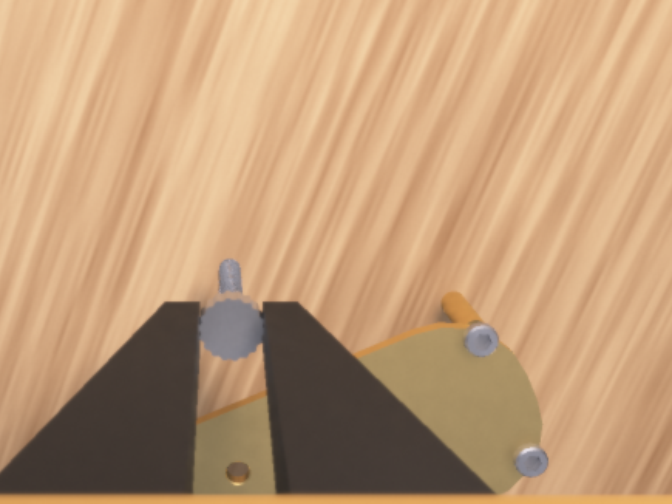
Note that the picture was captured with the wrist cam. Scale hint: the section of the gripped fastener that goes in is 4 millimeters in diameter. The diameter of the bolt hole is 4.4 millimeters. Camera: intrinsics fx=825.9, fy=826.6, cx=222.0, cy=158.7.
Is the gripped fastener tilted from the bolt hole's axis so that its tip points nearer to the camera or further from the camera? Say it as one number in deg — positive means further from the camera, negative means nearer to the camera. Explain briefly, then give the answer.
If it were straight, the gripped fastener would be seen about 19° from end-on
It's seen about 18° from end-on
Its rear end leans 19 - 18 = 1° nearer to the camera, so its tip points further from the camera
Final answer: 1

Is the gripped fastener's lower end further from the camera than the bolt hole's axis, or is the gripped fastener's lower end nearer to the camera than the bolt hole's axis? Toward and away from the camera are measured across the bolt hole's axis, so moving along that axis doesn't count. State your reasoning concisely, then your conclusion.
Tip at [229, 268], bolt hole at [238, 473]
Gap along the axis ≈ 1.5 mm
Pushed straight in, it lands at [229, 266]
Its miss has a component of 207.5 px nearer to the camera
Scale that way ≈ 5.03 px/mm
Offset = 207.5 / 5.03 = 41.3 mm
Final answer: nearer
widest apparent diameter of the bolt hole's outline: 23 px
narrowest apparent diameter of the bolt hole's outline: 21 px
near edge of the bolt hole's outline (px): [237, 462]
